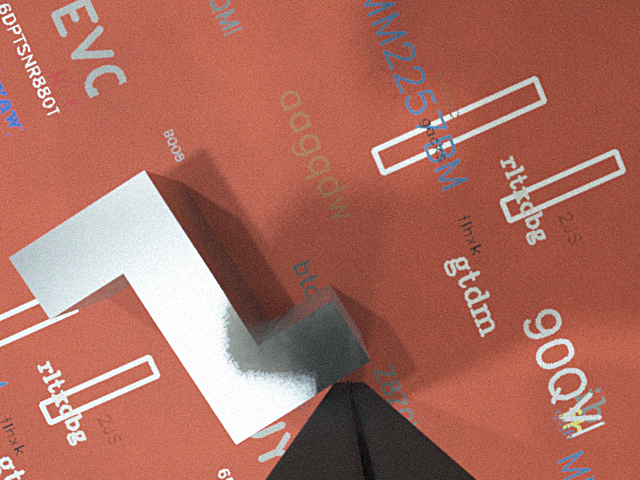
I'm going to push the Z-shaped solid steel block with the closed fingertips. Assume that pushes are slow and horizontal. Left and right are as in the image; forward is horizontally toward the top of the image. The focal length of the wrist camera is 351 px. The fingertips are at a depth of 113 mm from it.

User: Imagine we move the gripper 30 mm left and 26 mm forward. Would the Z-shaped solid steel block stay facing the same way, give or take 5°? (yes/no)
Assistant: yes
